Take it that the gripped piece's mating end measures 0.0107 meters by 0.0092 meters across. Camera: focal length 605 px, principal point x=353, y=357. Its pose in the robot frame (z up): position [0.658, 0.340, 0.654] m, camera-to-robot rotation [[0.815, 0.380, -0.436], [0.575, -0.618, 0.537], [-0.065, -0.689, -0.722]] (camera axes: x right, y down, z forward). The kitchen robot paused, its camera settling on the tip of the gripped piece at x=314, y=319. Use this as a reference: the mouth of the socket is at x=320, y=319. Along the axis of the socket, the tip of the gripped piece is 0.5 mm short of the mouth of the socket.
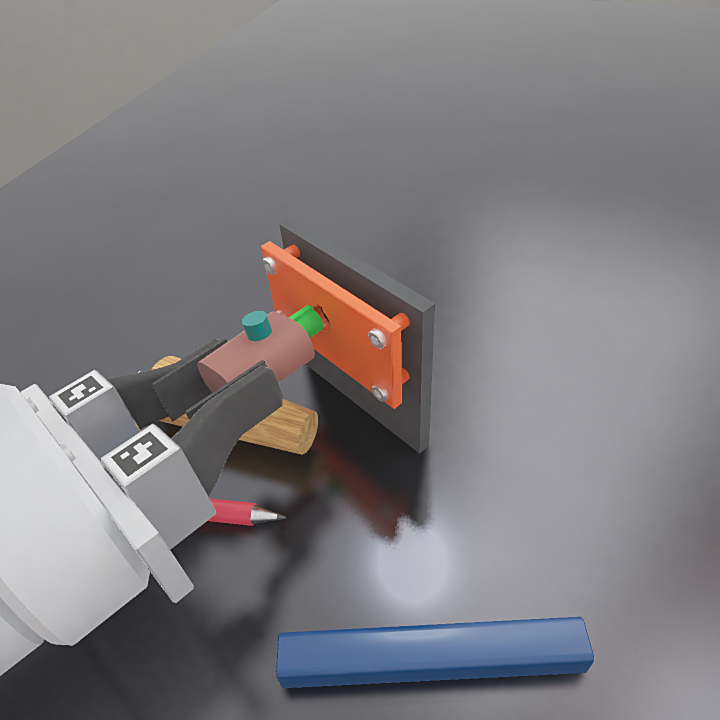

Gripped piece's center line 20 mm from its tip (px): x=272, y=348
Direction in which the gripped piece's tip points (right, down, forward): [0.71, -0.54, 0.46]
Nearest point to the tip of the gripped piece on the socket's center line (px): x=319, y=320
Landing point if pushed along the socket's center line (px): x=316, y=318

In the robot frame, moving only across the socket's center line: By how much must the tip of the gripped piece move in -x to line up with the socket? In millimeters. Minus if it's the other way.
-2.9

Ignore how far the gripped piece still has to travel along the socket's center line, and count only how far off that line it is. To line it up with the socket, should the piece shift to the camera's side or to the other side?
the camera's side

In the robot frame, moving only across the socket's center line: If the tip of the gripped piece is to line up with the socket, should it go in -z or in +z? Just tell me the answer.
+z

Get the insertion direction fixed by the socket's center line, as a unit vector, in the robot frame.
[0.20, 0.98, 0.00]

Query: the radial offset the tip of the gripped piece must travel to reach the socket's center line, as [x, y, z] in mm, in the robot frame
[2.9, -0.6, 1.4]

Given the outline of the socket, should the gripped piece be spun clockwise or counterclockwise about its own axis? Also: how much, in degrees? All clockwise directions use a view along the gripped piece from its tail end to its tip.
12 degrees clockwise

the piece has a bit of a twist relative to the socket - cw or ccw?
ccw

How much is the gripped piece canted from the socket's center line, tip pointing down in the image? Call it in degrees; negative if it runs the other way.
-1

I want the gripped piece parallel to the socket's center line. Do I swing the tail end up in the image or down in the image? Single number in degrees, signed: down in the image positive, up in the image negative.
-1
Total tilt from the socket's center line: 2 degrees
